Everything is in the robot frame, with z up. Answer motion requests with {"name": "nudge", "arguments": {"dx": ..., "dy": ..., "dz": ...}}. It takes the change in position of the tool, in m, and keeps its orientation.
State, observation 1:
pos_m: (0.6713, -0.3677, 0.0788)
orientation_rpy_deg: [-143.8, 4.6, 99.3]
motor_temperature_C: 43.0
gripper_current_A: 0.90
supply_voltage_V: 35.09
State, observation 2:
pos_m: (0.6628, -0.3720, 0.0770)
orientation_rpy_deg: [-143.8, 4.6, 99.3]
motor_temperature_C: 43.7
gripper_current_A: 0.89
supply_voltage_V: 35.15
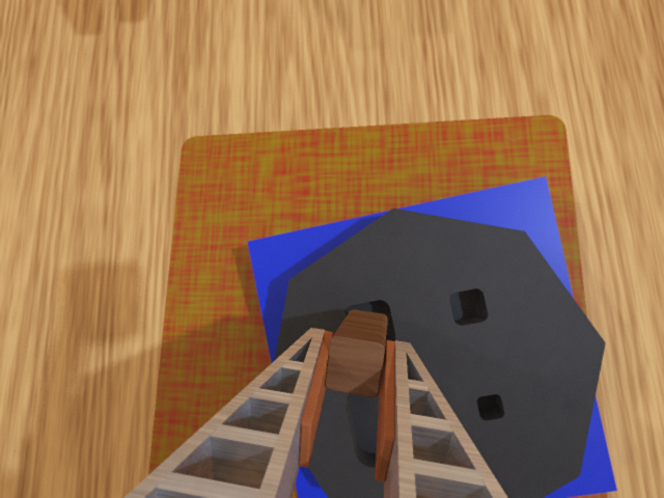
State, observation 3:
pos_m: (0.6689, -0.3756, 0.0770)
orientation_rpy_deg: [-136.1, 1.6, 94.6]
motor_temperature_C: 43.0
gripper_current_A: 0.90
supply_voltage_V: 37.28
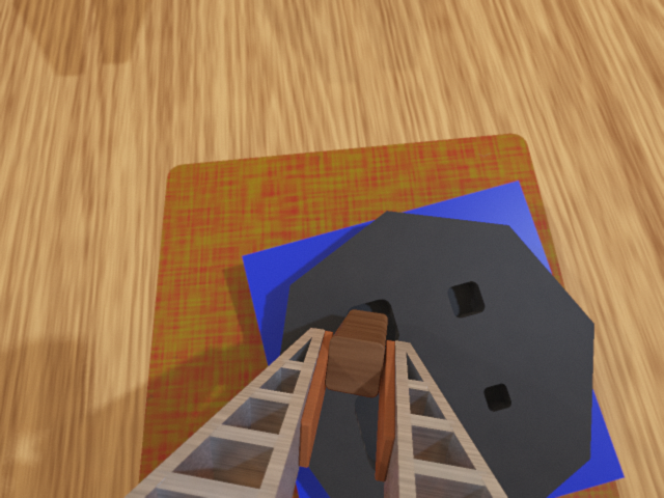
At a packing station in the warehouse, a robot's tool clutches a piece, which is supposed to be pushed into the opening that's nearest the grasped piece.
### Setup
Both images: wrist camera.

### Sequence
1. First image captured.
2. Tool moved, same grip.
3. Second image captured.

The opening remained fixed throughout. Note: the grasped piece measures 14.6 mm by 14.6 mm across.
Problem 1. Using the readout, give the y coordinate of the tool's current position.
-0.3756 m

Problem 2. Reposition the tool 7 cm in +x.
{"name": "nudge", "arguments": {"dx": 0.0700, "dy": 0.0000, "dz": 0.0000}}

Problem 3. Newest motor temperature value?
43.0 C

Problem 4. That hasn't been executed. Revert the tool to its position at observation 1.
{"name": "nudge", "arguments": {"dx": 0.0024, "dy": 0.0079, "dz": 0.0018}}
